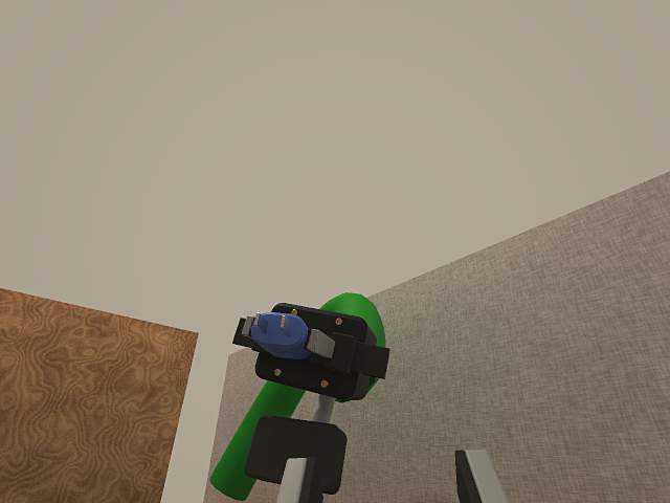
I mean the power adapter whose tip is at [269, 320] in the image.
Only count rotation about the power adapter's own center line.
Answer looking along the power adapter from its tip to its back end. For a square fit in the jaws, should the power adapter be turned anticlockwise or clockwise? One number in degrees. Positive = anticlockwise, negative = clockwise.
-7
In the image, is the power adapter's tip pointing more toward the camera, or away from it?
Toward
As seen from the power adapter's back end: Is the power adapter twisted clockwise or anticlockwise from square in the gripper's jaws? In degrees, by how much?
7° clockwise
